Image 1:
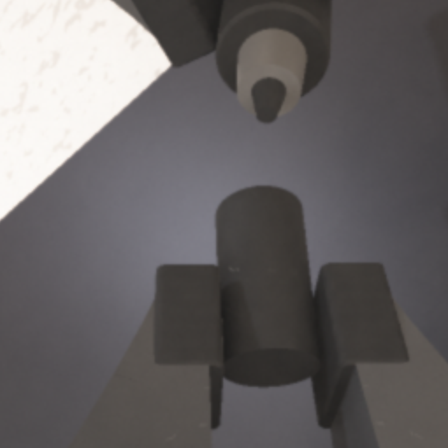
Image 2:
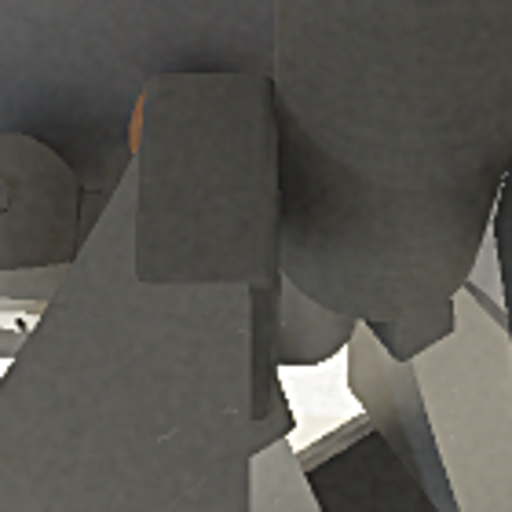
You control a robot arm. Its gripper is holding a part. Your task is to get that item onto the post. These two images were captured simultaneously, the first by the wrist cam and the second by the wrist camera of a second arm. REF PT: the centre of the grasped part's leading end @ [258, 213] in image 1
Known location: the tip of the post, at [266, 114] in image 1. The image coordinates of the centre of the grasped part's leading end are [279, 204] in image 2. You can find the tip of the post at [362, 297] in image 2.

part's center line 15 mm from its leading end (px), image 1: [264, 287]
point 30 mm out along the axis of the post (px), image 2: [340, 415]
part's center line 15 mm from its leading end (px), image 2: [290, 264]
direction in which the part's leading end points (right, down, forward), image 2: [-0.11, -0.46, -0.88]
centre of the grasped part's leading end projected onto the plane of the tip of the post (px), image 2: [281, 174]
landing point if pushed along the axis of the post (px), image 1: [261, 187]

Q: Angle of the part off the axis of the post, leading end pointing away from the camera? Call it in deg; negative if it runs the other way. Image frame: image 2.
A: -4.7

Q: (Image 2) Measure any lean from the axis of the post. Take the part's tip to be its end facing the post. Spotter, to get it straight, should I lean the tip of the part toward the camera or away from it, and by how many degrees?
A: Away from the camera, 4.7°

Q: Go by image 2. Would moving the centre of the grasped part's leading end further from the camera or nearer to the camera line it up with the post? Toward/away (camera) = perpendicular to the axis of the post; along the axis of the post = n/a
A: nearer

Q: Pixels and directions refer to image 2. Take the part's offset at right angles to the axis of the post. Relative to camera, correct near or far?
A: Near

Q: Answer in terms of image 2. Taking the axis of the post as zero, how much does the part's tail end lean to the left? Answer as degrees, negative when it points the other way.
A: -5.8

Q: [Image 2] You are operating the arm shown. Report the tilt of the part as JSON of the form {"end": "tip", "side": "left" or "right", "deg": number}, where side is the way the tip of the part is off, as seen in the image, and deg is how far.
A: {"end": "tip", "side": "left", "deg": 5.8}

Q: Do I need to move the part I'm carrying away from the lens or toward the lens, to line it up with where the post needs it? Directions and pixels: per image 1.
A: I need to move it toward the lens.

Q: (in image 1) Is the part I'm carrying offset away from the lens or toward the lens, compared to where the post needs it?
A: It's offset away from the lens.
